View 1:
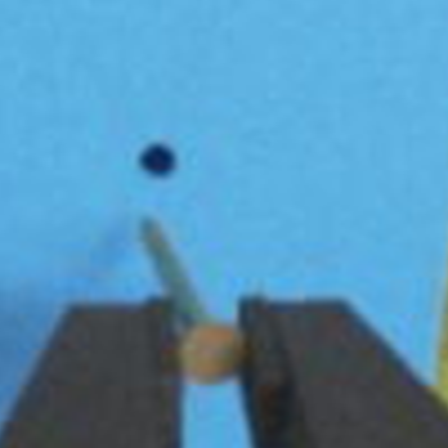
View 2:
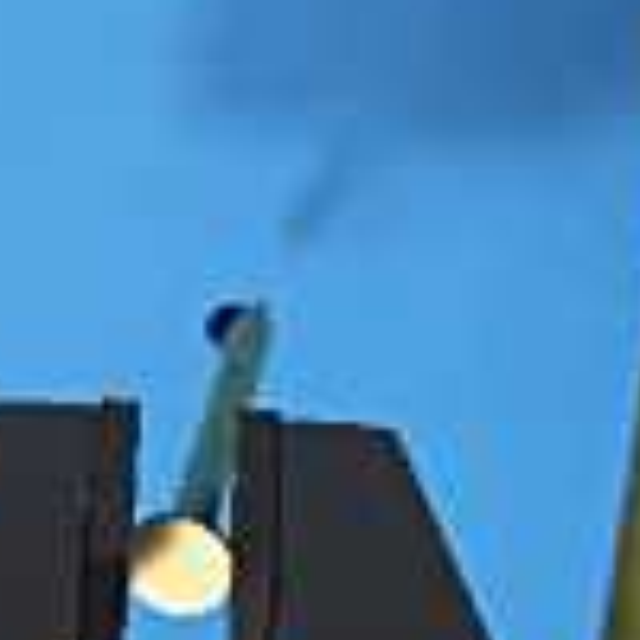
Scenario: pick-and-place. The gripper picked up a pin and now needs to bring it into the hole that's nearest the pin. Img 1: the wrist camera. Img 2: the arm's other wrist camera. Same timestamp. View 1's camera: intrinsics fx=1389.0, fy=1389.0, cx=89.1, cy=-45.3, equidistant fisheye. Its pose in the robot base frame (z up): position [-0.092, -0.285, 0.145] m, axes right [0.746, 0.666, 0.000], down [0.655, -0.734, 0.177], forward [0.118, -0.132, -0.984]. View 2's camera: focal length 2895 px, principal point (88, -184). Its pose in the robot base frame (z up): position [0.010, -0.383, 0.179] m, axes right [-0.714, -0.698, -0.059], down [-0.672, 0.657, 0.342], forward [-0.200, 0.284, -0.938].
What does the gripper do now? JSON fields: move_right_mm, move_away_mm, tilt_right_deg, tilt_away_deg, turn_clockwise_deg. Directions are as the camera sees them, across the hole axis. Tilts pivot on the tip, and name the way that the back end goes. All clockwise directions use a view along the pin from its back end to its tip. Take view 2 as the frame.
{"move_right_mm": -1.7, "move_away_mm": 4.3, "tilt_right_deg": 8, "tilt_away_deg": 1, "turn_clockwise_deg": 0}
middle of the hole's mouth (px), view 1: (157, 162)
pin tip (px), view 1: (143, 216)
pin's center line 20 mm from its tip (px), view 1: (186, 301)
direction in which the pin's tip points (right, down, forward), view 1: [-0.15, -0.19, 0.97]
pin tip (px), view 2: (262, 301)
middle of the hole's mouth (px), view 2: (234, 329)
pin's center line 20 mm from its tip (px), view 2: (210, 466)
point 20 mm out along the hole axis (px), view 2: (230, 501)
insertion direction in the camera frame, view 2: [0.06, -0.34, 0.94]
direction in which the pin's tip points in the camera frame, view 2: [0.20, -0.32, 0.93]
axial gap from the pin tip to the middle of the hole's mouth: 3.9 mm
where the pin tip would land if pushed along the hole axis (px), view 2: (262, 271)
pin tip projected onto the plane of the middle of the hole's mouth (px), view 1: (142, 203)
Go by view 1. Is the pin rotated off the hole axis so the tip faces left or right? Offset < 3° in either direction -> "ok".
left
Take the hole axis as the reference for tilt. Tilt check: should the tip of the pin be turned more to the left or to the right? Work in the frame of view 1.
right
